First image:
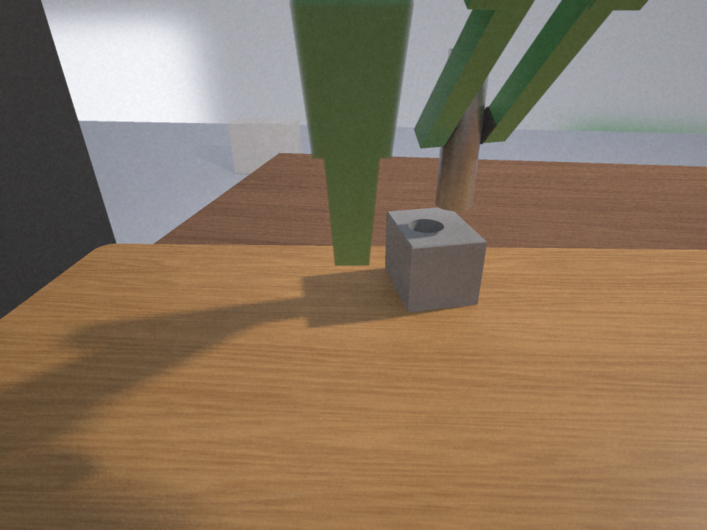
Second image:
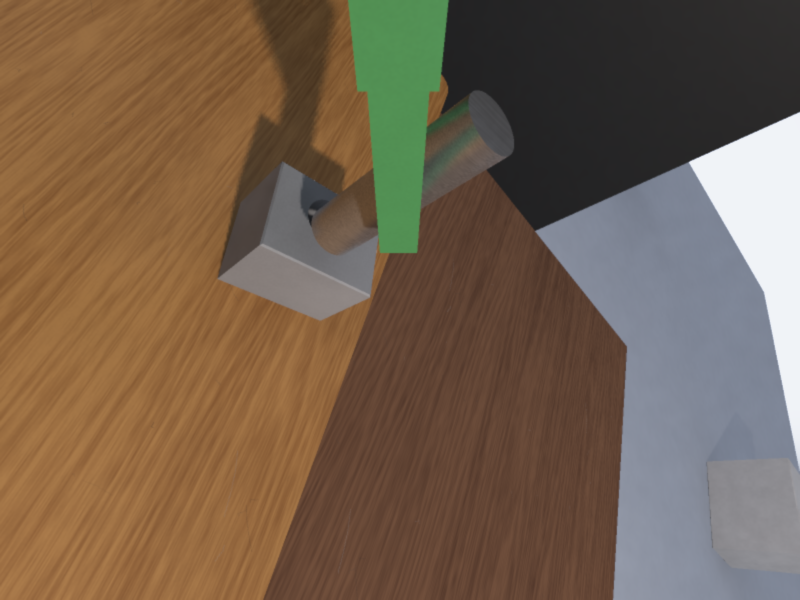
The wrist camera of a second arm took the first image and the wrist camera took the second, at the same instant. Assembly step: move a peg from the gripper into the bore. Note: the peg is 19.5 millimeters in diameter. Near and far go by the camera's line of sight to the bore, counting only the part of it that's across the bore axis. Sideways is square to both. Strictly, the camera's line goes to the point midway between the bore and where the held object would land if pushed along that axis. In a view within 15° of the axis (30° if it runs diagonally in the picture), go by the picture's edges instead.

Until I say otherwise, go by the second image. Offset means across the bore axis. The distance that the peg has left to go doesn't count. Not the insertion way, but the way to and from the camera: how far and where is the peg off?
13.0 mm too close to the camera

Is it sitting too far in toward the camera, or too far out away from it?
Too far in toward the camera

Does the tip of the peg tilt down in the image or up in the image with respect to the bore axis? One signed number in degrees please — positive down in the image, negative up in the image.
0
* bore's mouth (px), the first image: [426, 225]
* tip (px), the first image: [453, 204]
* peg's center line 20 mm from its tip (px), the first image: [457, 168]
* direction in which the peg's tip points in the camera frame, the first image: [0.01, 0.88, 0.47]
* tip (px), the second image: [333, 231]
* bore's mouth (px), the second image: [328, 221]
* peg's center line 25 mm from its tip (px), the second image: [374, 203]
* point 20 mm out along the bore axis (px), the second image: [357, 201]
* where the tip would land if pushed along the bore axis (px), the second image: [315, 243]
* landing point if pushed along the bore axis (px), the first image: [451, 226]

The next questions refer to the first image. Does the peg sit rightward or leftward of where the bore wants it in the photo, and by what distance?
Rightward, 13.6 mm

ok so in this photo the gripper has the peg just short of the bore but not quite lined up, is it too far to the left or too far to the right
too far to the right
